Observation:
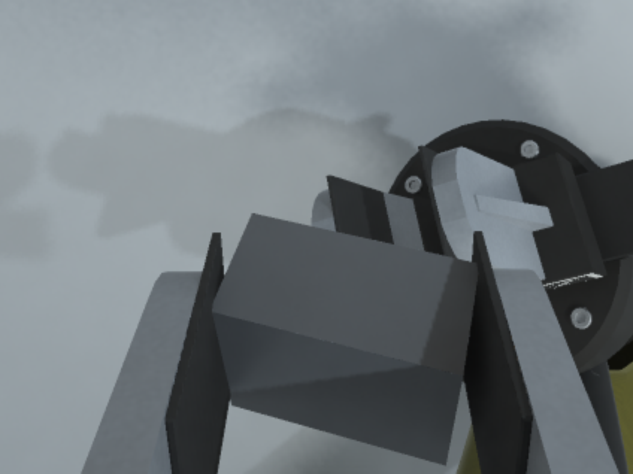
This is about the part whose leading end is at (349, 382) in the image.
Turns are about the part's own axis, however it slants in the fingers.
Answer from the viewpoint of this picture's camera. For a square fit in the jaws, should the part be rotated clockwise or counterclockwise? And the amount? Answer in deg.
counterclockwise, 15°
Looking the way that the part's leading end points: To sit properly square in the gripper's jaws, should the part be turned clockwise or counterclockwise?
counterclockwise
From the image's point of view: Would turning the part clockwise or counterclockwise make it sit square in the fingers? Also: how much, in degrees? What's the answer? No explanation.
counterclockwise, 15°
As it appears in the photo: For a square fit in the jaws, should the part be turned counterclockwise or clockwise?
counterclockwise
